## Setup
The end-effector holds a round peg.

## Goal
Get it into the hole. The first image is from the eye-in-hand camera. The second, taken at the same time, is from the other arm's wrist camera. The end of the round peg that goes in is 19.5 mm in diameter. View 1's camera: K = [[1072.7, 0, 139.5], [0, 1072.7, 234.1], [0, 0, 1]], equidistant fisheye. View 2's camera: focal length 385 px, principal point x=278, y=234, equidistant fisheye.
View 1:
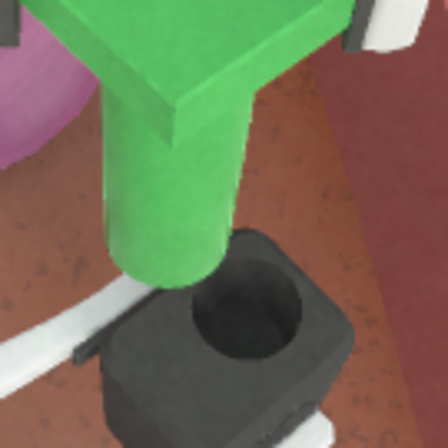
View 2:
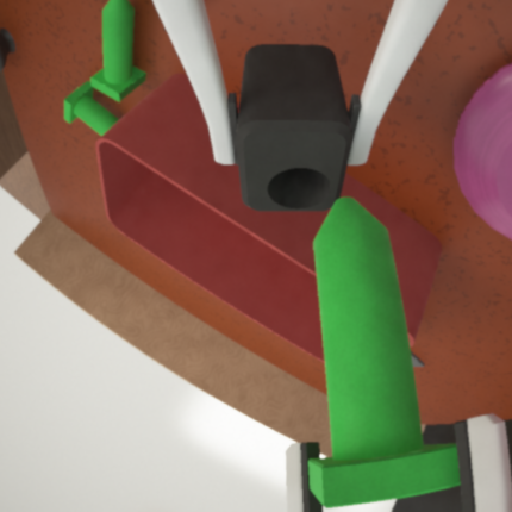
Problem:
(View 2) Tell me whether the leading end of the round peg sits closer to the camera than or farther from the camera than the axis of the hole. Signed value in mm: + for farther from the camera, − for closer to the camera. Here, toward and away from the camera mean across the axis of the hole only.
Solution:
-8.3

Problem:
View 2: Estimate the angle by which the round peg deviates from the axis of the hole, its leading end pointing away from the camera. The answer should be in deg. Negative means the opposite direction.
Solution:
-3

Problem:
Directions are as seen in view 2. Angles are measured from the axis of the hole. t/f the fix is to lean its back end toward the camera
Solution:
true
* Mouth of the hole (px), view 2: x=299, y=189
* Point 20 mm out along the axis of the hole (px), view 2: x=301, y=244

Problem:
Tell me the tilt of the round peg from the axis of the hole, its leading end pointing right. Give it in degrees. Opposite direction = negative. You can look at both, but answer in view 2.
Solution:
-2

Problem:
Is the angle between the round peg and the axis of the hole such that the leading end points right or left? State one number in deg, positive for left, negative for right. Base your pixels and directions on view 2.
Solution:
2
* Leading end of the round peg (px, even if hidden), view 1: x=164, y=266
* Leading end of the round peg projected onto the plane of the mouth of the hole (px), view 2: x=339, y=167
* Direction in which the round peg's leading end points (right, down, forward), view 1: [-0.02, 0.49, 0.87]
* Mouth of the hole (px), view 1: x=247, y=307
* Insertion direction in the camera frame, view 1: [-0.01, 0.43, 0.90]
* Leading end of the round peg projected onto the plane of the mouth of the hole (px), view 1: x=162, y=296
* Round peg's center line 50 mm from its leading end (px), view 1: x=177, y=85
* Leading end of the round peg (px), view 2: x=344, y=203
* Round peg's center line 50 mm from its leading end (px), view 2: x=372, y=391
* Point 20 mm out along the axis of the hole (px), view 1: x=259, y=261
